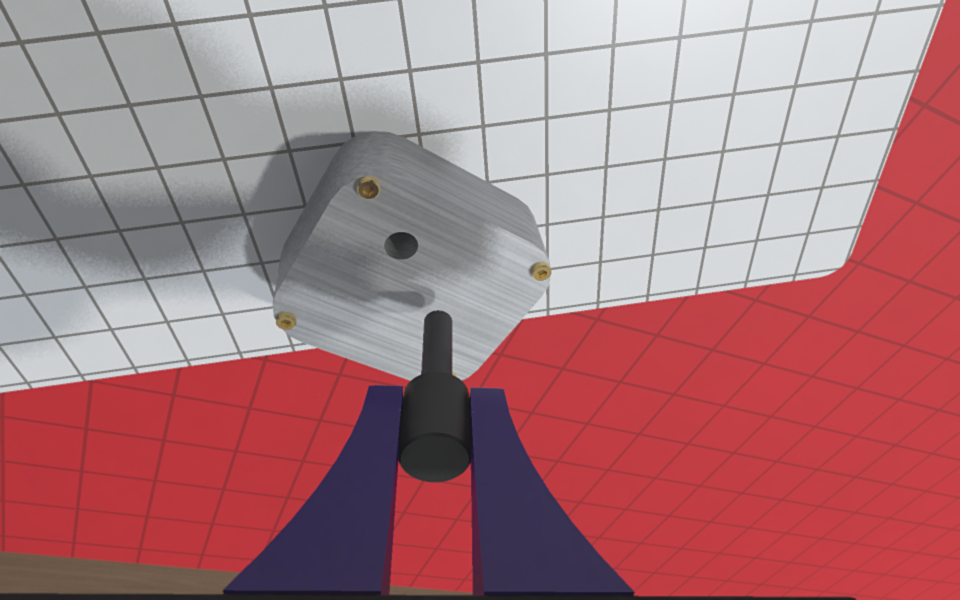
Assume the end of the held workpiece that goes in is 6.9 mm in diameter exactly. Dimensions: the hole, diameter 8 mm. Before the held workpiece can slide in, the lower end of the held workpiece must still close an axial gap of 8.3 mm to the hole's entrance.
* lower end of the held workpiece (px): (438, 321)
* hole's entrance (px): (401, 245)
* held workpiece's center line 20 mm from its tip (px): (436, 376)
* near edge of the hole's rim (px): (399, 231)
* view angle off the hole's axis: 35°
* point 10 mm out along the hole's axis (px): (402, 271)
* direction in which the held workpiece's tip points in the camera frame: [-0.03, -0.58, 0.81]
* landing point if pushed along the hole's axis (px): (435, 299)
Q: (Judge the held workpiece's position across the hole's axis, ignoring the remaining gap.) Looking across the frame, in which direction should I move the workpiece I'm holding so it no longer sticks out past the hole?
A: To the left.
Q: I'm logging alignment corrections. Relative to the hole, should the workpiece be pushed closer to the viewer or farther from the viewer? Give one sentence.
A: It should be pushed closer to the viewer.
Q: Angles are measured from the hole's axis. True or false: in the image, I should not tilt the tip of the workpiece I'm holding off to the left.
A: False
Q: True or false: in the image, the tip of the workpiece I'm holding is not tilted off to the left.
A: True
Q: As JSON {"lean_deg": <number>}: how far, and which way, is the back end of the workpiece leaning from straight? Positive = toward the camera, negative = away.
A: {"lean_deg": 5}
